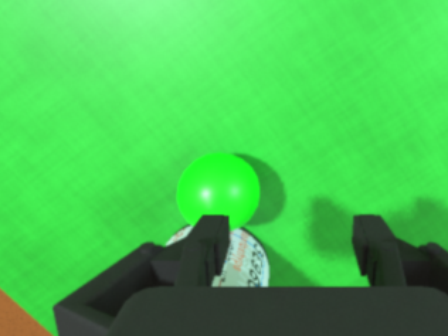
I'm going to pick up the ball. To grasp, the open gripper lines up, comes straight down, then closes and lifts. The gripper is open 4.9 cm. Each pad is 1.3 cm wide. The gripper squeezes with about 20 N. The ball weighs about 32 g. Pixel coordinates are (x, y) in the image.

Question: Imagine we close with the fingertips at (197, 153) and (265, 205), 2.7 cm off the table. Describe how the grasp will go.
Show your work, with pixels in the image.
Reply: Way in: clear.
The fingers overlap it by 1.9 cm from their tips.
Width at the pads: 4.3 cm
Once gripped, the pads press on it about 20° from head-on.
Weight: about 32 g
Center of mass: (219, 192), 1.3 cm horizontally from the middle of where it's gripped
The pads can hold that.
Answer: It's held firmly, and lifts cleanly.
